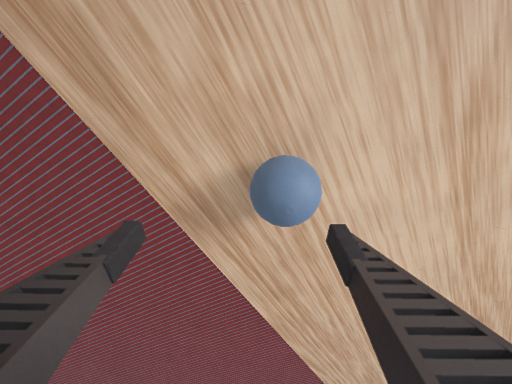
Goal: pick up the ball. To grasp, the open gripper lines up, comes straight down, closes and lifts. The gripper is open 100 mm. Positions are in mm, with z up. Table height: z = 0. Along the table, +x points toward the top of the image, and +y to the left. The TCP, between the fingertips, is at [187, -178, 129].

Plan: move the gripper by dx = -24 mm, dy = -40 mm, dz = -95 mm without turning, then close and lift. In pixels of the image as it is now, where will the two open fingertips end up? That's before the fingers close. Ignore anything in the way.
[235, 189] and [334, 190]

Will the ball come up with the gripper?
Yes.
